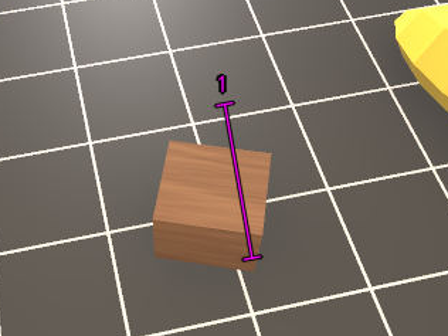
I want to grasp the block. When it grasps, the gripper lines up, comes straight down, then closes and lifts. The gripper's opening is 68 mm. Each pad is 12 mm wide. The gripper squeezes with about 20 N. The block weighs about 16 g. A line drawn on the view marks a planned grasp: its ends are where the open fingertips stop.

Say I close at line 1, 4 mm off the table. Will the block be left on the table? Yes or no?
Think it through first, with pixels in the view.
Open fingertips: (224, 104) and (252, 258)
Way in: a finger hits the block at (262, 235).
Answer: Yes
